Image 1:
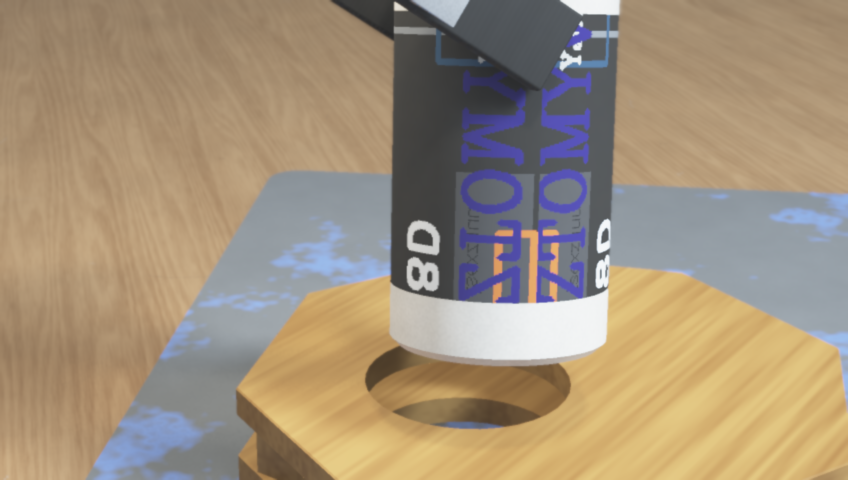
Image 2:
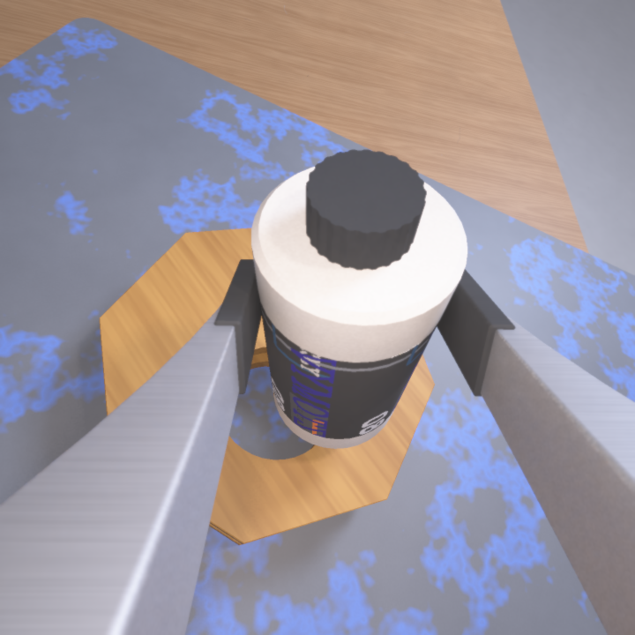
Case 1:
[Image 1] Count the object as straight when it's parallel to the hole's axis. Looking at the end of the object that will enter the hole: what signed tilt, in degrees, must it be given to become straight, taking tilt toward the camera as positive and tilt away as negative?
-12°

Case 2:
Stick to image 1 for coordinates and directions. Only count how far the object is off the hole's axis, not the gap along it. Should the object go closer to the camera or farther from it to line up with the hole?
Farther

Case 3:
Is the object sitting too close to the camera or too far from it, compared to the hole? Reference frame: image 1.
Too close

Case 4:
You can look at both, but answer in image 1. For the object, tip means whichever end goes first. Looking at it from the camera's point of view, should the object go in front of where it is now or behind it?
behind

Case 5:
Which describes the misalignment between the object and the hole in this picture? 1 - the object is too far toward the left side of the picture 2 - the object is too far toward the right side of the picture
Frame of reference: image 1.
2
